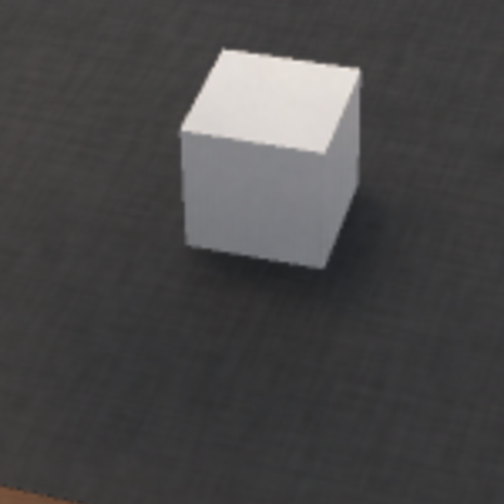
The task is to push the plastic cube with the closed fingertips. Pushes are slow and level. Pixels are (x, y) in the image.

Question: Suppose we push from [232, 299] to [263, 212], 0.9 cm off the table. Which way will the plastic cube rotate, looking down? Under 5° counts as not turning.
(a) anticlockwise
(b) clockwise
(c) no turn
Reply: c
